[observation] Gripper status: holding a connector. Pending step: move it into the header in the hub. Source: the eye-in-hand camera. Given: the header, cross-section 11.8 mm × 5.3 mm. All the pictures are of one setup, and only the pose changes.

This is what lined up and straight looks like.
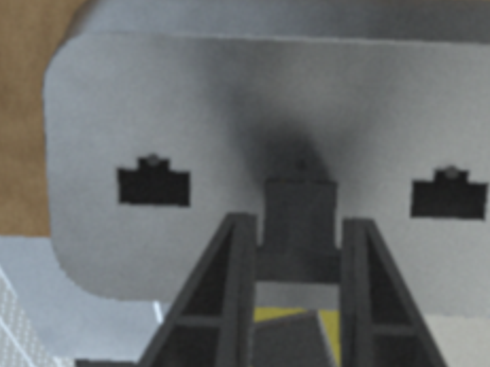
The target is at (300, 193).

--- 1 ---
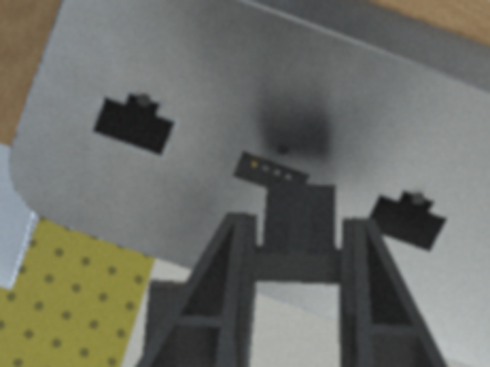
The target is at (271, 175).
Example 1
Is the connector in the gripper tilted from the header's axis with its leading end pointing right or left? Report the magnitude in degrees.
0 deg

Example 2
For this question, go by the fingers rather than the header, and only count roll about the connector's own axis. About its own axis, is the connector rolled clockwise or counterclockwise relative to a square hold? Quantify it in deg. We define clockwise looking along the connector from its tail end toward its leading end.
0 deg

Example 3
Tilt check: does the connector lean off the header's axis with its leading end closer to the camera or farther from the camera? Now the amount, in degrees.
0 deg

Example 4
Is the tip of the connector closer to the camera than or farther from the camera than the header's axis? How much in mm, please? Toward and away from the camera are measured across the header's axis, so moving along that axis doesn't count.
1 mm farther

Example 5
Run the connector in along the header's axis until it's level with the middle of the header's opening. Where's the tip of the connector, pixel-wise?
(301, 183)

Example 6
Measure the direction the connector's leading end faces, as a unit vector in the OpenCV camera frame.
[0.05, -0.38, 0.93]

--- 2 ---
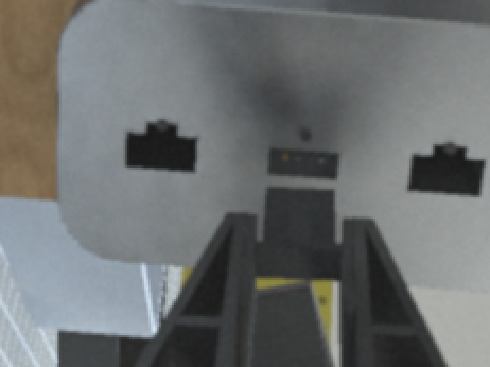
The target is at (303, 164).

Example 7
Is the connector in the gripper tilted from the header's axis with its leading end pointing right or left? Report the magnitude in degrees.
0 deg

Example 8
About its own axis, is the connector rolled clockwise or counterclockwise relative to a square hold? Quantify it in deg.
0 deg

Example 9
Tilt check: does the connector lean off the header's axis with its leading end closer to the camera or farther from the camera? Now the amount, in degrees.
5 deg farther

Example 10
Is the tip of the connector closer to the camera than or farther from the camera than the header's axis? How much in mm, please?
2 mm farther

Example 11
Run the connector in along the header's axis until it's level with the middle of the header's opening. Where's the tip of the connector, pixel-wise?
(301, 176)

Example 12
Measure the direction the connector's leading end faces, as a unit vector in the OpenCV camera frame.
[0.04, -0.30, 0.95]

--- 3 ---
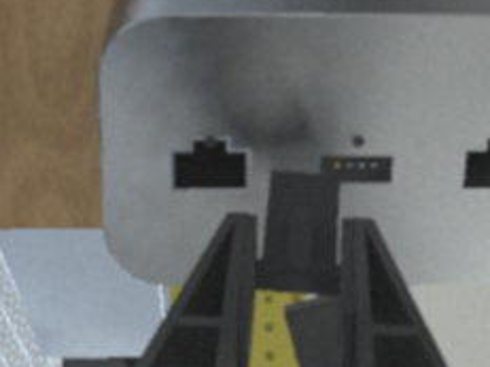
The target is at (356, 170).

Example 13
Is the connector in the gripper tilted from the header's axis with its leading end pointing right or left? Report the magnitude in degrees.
10 deg right

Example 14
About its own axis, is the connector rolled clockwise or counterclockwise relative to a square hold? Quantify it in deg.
0 deg

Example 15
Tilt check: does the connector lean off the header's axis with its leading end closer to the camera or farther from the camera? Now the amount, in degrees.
15 deg closer

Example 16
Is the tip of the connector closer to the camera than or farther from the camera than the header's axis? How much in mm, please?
2 mm closer

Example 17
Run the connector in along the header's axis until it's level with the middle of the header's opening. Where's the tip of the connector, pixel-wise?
(303, 168)

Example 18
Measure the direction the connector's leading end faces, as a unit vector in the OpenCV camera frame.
[0.08, -0.62, 0.78]

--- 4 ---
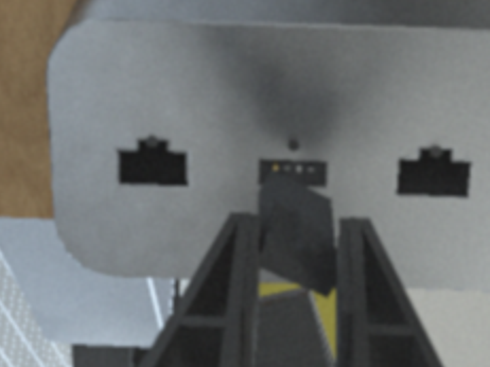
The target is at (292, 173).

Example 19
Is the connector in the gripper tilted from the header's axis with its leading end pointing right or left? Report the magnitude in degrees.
3 deg left

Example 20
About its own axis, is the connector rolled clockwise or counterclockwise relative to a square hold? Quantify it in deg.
28 deg clockwise

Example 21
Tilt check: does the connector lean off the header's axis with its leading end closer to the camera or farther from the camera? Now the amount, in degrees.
0 deg

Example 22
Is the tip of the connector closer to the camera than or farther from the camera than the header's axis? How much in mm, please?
2 mm closer

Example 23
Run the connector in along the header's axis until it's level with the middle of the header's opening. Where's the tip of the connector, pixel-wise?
(295, 164)

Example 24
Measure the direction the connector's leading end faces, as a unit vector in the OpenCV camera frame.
[-0.01, -0.38, 0.92]

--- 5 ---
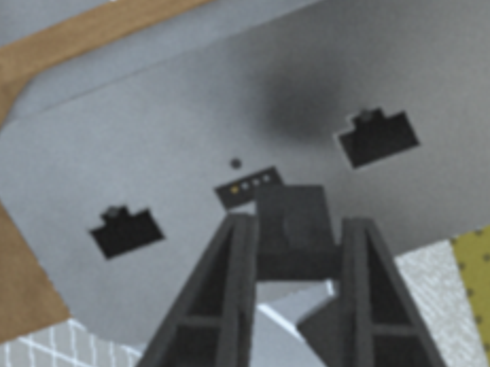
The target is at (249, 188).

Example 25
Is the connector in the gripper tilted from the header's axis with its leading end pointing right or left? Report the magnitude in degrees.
6 deg left

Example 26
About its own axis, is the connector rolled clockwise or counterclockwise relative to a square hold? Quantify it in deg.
0 deg

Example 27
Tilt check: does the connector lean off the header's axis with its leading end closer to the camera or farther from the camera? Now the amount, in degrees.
2 deg farther

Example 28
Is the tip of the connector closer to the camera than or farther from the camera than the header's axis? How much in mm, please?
5 mm closer

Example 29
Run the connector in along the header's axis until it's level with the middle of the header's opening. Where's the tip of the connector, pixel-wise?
(290, 165)

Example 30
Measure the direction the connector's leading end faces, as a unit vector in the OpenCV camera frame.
[-0.06, -0.35, 0.94]

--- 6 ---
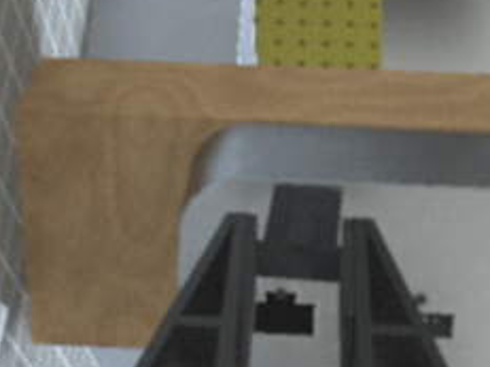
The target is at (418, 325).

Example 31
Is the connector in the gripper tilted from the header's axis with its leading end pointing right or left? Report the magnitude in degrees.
3 deg right

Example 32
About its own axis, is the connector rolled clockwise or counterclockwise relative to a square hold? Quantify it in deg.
0 deg

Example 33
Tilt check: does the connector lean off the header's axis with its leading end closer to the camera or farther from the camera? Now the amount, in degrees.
5 deg farther

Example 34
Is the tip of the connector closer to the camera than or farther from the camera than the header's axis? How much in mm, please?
27 mm closer

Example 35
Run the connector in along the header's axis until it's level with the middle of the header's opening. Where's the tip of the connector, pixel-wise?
(308, 192)

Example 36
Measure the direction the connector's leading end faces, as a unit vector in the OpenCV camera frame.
[0.11, -0.31, 0.95]
